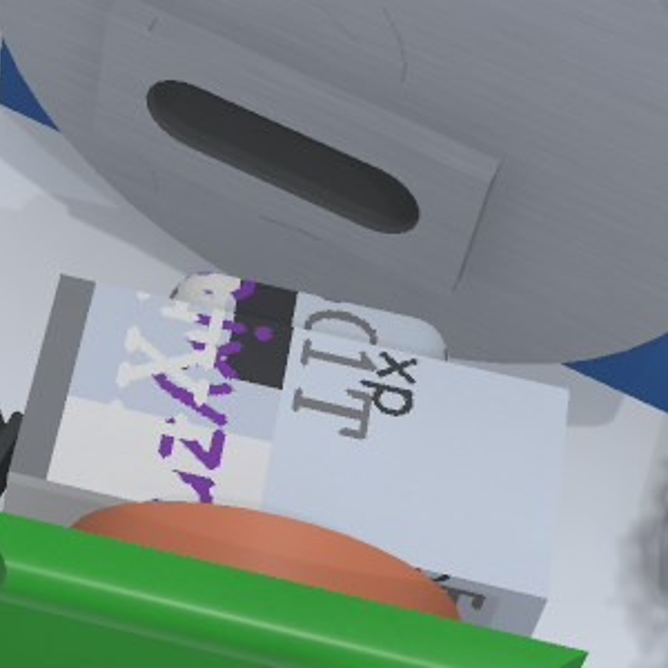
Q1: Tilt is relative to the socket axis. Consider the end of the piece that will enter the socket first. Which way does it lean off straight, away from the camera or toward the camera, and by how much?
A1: Away from the camera, 9°

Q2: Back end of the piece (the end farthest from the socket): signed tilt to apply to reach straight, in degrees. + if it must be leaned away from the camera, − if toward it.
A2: 9°

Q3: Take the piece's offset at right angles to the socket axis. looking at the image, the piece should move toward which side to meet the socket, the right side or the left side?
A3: the left side

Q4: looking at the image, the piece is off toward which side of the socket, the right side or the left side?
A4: the right side

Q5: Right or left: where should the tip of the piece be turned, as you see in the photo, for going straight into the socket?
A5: right

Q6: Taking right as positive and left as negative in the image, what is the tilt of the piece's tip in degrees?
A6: -14°

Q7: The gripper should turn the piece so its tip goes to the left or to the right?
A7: So the tip goes to the right.
